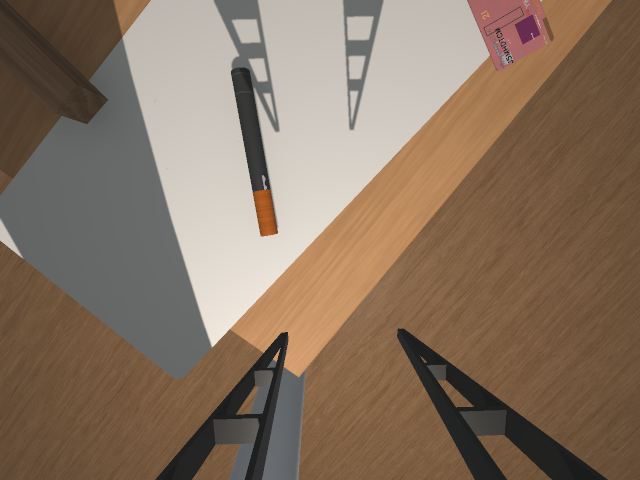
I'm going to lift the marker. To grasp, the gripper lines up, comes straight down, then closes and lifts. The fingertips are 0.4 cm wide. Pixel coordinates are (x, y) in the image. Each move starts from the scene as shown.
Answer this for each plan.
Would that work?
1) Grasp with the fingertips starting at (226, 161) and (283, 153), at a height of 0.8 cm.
Yes
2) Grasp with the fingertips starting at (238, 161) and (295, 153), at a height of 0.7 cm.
Yes
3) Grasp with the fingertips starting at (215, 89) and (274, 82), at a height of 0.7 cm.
Yes
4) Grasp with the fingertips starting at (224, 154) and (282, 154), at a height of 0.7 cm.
Yes
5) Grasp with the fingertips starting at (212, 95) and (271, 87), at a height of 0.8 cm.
Yes
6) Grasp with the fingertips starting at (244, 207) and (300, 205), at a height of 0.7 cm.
Yes
